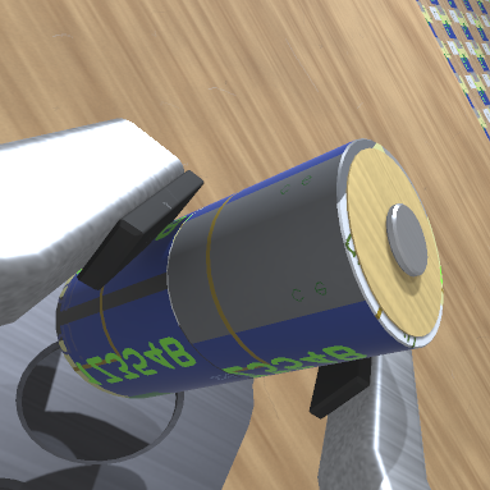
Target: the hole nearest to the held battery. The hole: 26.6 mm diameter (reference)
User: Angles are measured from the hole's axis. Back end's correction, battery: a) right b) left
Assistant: b
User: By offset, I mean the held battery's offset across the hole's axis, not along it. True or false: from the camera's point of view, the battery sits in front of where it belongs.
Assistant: True
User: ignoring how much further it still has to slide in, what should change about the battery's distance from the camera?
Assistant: make it farther
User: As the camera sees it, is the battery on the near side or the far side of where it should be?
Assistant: the near side
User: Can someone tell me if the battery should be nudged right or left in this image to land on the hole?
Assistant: It should be nudged right.
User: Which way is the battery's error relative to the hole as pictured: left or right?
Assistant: Left
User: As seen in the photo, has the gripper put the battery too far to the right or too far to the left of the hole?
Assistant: It has put it too far to the left.
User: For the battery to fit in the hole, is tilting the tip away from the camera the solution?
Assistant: No
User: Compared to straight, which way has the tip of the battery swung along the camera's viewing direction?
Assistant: Away from the camera
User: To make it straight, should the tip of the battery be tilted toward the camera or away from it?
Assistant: The tip should be tilted 11.1° toward the camera.
